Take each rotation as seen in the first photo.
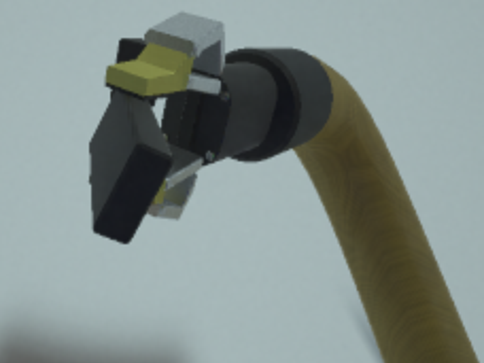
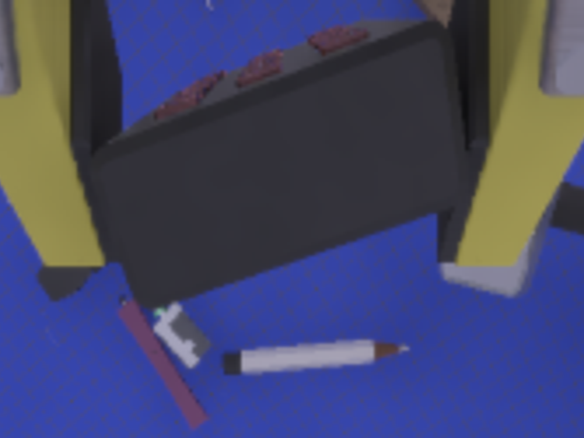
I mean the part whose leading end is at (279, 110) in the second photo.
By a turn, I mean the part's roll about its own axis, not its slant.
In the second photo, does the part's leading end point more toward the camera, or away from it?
Away
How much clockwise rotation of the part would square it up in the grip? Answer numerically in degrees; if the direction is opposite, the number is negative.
-16
